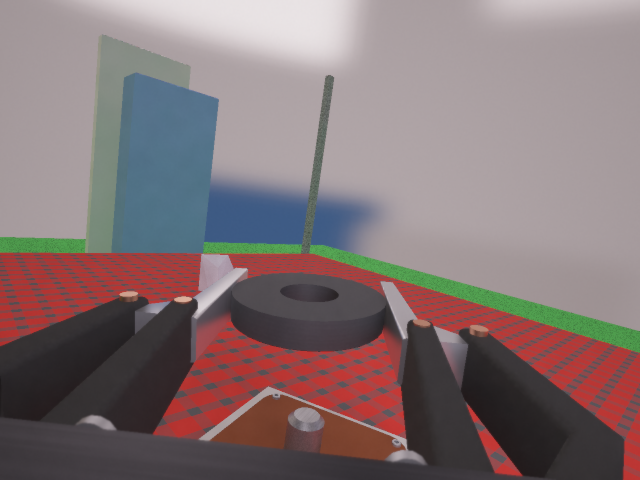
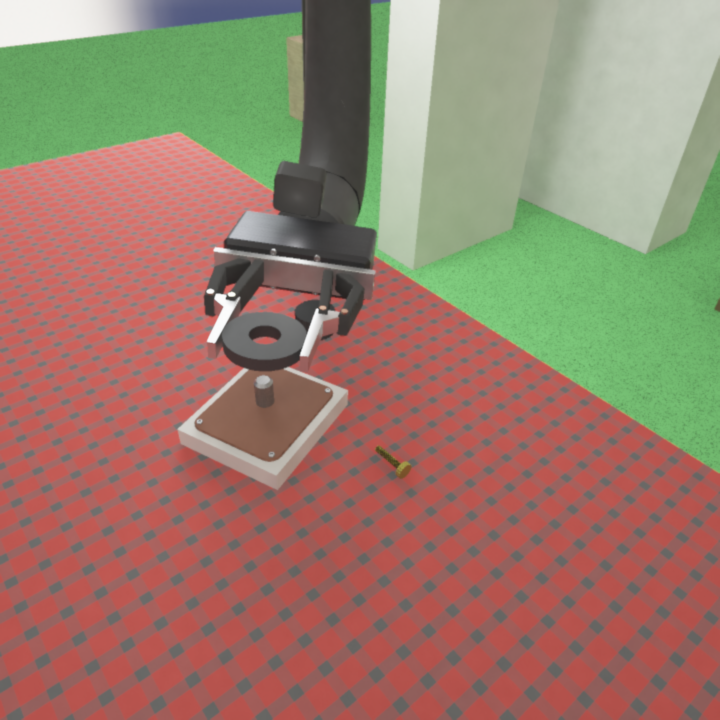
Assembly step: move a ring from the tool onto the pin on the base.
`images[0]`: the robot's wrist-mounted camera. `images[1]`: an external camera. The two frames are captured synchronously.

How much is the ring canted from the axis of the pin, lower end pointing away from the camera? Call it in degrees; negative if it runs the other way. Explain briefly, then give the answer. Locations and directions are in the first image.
If it were straight, the ring would be seen about 72° from end-on
It's seen about 69° from end-on
Its rear end leans 72 - 69 = 3° closer to the camera, so its lower end points farther from the camera
Final answer: 3
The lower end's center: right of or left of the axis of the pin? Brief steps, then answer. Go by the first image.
Lower end at (307, 317), pin at (307, 414)
Gap along the axis ≈ 34.3 mm
Pushed straight on, it lands at (294, 405)
Its miss has a component of 13.4 px left
Scale that way ≈ 2.72 px/mm
Offset = 13.4 / 2.72 = 4.9 mm
Final answer: left
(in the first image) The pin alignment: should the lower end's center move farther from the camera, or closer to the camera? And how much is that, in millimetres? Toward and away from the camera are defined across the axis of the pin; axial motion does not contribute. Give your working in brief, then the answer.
The first image: lower end at (307, 317), pin at (307, 414)
The second image: lower end at (265, 346), pin at (263, 380)
Let g be the gap along the axis, d the offset away from the first image's camera, and s the offset to the right in the first image
s ≈ -4.9 mm
In the first image it looks 31.7 mm out along the axis: 0.85 g + 0.52 d + 0.01 s = 31.7
In the second image it looks 21.9 mm out along the axis: 0.75 g - 0.63 d + 0.19 s = 21.9
Solving: g = 34.4 mm, d = 4.8 mm
Final answer: 4.8 mm closer
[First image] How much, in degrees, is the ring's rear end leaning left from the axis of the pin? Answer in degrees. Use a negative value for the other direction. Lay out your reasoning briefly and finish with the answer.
Lower end at (307, 317)
10 mm back along its center line: (309, 291)
If it were straight, that would be at (311, 291)
The difference has a component of 1.7 px left
At about 2.79 px/mm, that's 1.7 / 2.79 = 0.6 mm
Its rear end leans asin(0.6 / 10) = 3° that way, so its lower end points right
Final answer: 3
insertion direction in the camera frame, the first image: [-0.14, 0.98, 0.13]
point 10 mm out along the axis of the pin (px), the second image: (262, 369)
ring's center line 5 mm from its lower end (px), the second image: (265, 340)
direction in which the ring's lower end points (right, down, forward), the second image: [-0.09, 0.80, 0.60]
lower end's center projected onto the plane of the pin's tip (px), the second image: (268, 385)
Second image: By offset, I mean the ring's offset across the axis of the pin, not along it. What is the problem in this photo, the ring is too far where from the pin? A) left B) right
B
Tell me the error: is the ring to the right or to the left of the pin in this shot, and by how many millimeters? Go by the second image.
To the right, 3.4 millimeters
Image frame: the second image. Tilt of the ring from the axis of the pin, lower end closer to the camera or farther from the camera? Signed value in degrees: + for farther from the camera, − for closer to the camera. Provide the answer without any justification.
-2
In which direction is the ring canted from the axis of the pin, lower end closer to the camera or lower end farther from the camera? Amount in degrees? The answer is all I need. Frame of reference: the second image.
2 degrees closer
